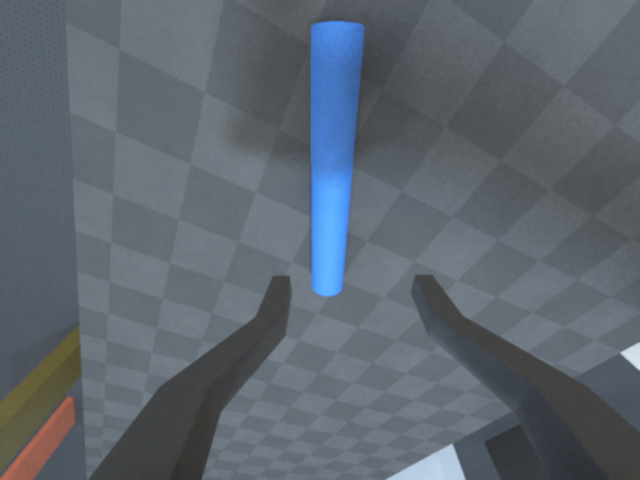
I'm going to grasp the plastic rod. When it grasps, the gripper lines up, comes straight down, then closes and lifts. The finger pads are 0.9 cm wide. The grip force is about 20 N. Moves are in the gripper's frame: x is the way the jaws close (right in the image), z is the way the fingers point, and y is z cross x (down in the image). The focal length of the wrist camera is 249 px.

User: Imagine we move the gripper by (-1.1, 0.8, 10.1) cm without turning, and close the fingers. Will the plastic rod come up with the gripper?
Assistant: Yes.
